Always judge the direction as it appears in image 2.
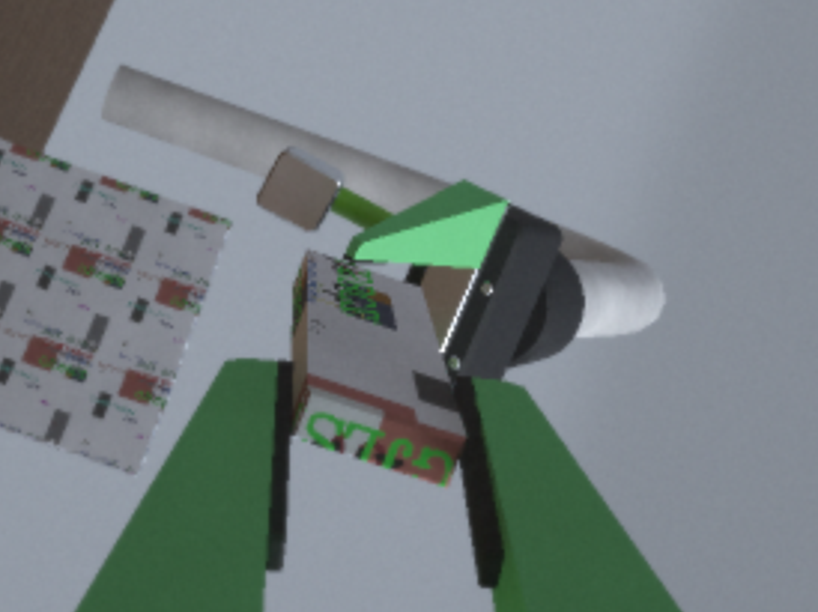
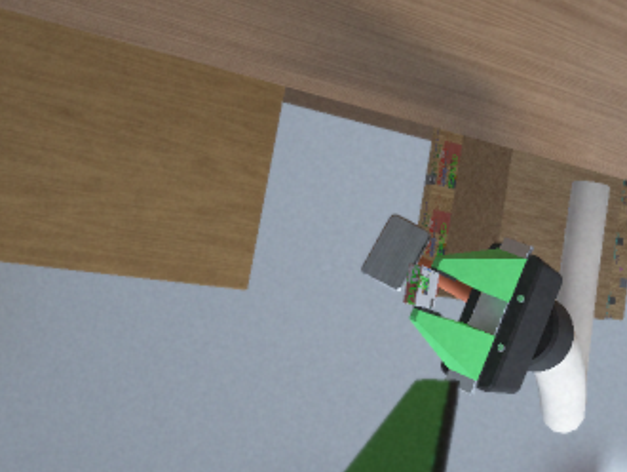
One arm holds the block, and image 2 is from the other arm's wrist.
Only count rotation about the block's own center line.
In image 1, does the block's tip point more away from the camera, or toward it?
Away
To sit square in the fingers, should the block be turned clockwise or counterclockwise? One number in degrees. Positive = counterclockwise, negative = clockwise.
-14
